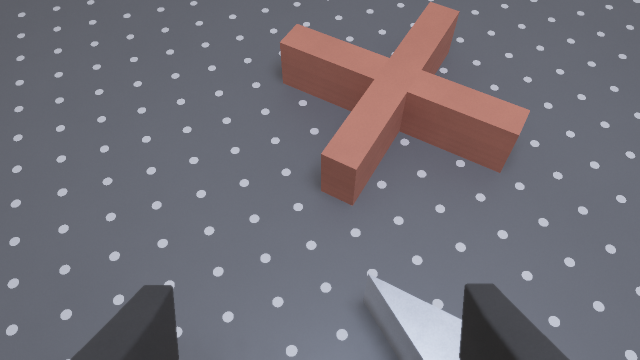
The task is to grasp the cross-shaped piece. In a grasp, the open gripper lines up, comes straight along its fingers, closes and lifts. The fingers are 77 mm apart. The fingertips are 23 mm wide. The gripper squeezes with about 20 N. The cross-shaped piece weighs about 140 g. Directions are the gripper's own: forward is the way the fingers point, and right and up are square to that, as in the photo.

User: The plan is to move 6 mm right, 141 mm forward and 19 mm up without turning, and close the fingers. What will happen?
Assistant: It's held firmly, and lifts cleanly.
